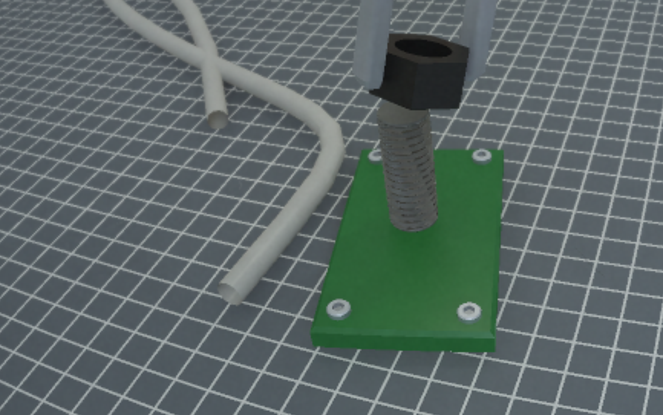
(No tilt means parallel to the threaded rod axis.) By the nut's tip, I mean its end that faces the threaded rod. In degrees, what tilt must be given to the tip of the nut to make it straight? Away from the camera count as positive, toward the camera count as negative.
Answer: +10°
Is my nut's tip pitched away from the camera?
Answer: No.
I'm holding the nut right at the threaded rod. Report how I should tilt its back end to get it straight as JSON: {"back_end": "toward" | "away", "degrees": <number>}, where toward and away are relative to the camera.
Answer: {"back_end": "toward", "degrees": 10}
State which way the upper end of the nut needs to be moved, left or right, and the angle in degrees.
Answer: Left, 13 degrees
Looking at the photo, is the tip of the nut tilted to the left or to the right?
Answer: To the left.
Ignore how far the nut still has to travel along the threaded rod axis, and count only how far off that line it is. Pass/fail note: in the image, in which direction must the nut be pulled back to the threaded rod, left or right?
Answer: Left
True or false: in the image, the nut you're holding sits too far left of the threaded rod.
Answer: False
